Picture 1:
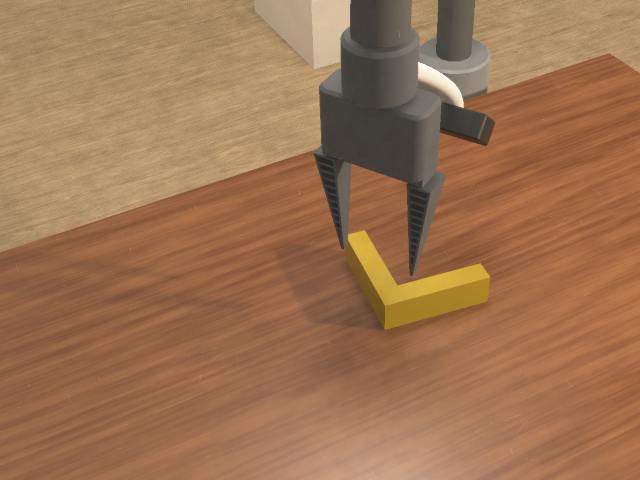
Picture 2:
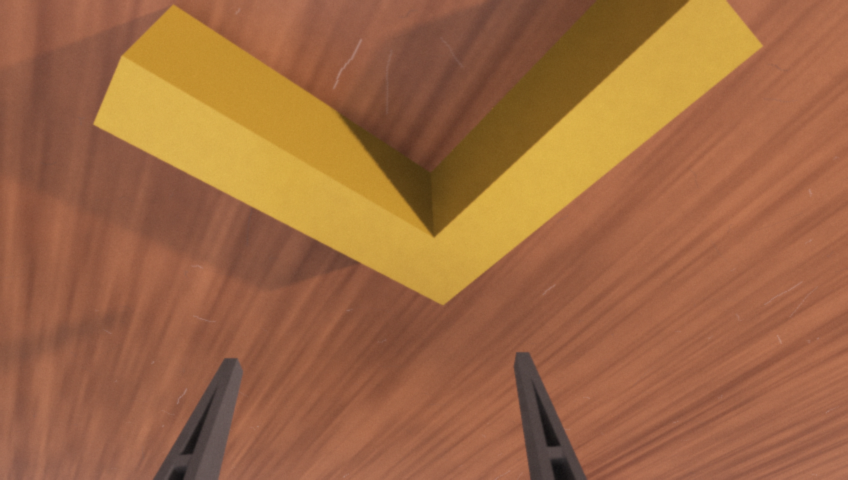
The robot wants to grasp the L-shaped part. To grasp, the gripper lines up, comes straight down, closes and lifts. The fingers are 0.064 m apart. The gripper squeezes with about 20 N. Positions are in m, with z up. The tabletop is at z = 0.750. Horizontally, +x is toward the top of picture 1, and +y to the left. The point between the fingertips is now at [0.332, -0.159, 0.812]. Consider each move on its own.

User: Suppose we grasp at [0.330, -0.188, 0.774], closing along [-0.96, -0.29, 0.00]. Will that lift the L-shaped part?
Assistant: Yes.

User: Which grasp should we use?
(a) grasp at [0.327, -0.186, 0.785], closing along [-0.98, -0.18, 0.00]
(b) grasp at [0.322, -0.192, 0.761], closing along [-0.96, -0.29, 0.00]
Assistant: (b)

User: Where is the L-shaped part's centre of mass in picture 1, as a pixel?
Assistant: [404, 285]
